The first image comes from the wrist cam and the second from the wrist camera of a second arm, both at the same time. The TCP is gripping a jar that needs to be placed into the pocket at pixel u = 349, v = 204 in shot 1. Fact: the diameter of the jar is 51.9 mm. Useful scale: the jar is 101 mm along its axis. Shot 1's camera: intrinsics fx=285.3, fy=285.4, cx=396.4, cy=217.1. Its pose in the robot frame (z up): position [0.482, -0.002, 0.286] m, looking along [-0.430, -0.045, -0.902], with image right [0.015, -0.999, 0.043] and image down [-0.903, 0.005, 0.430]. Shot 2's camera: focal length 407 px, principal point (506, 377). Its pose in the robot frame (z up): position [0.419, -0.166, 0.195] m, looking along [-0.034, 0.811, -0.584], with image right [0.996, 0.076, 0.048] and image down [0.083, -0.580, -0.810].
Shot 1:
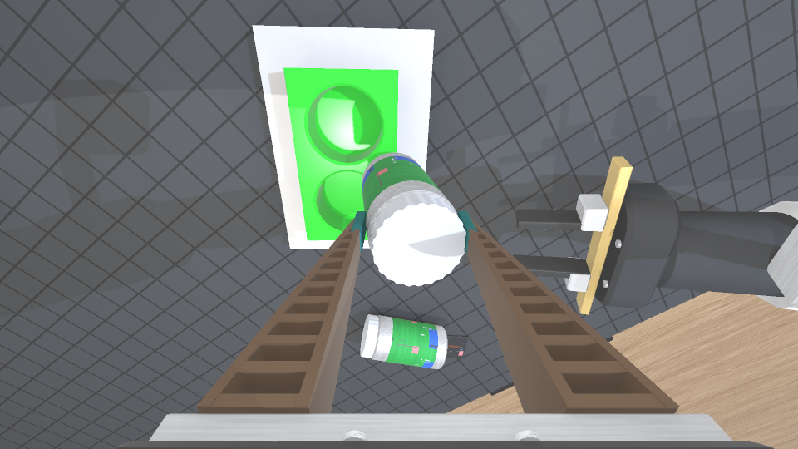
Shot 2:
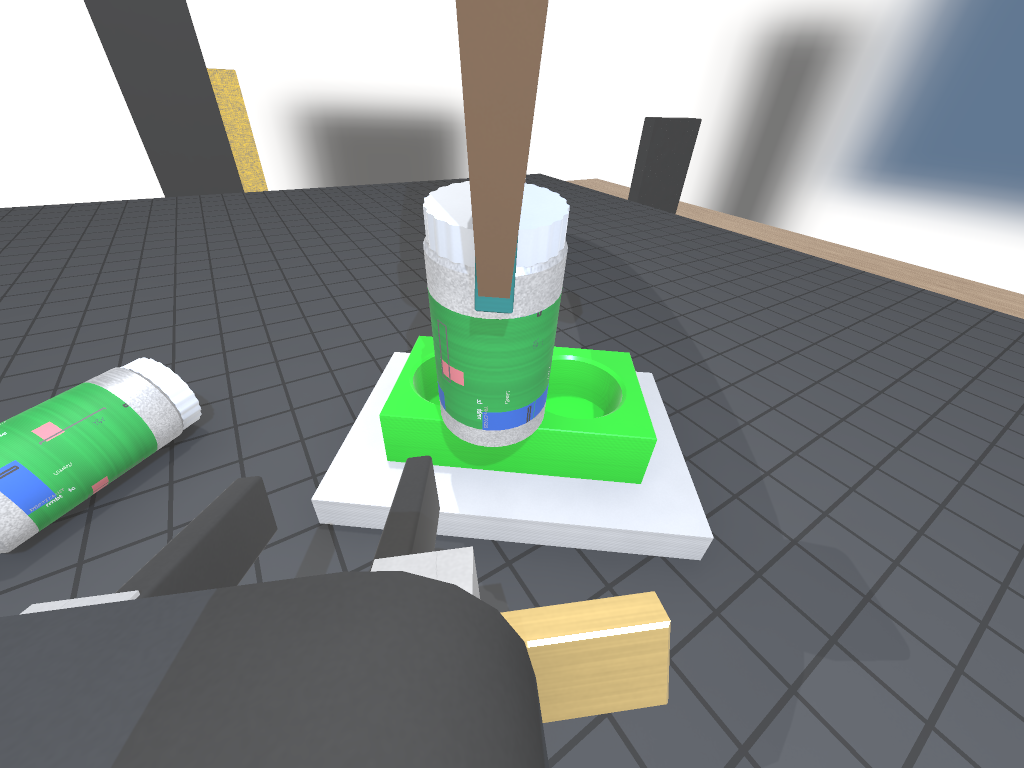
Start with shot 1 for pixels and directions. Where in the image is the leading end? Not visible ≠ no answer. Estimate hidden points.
(392, 183)
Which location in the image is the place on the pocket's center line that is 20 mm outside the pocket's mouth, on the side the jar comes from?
(346, 213)
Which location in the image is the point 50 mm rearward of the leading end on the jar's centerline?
(403, 207)
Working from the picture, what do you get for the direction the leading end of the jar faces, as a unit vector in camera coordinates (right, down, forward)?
[-0.15, -0.43, 0.89]
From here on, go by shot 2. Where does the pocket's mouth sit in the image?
(462, 374)
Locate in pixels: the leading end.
(492, 408)
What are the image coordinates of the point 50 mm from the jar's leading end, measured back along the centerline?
(494, 326)
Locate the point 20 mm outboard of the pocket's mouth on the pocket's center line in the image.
(462, 345)
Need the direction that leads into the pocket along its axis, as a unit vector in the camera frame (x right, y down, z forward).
[-0.05, 0.81, 0.58]
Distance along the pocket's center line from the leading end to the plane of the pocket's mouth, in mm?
8 mm
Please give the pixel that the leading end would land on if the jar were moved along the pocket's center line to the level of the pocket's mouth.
(492, 419)
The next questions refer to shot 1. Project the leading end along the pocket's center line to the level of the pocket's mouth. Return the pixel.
(392, 180)
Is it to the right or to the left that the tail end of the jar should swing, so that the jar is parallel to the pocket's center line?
left
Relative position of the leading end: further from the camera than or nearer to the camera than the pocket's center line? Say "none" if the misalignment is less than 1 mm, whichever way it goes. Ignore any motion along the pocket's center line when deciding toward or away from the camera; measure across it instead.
nearer
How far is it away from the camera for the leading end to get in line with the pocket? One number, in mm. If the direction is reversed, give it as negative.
26
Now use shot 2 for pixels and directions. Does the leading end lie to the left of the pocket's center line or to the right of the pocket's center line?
right
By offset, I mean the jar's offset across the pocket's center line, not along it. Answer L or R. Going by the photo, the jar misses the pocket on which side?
R
